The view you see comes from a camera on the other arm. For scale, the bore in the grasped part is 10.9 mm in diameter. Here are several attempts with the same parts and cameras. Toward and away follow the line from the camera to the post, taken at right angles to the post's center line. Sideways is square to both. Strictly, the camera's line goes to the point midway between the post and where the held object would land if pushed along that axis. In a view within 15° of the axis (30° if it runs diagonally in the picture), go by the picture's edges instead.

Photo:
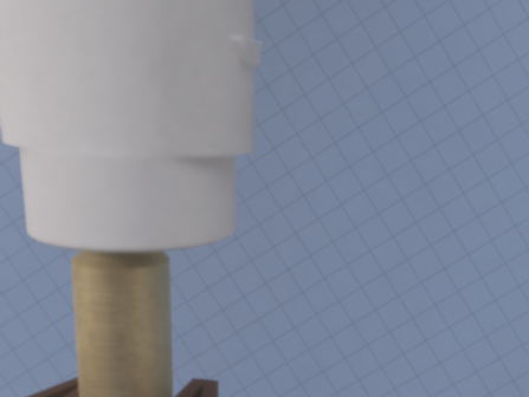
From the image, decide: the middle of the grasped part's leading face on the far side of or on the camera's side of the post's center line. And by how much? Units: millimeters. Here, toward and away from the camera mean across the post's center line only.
0.7 mm to the camera's side
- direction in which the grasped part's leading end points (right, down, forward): [-0.06, 0.96, 0.28]

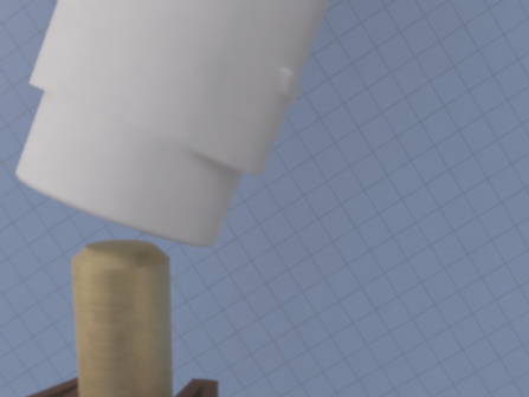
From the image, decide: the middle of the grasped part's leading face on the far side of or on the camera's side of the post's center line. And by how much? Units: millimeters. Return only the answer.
0.2 mm to the far side
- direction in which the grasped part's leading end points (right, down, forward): [-0.38, 0.92, 0.09]
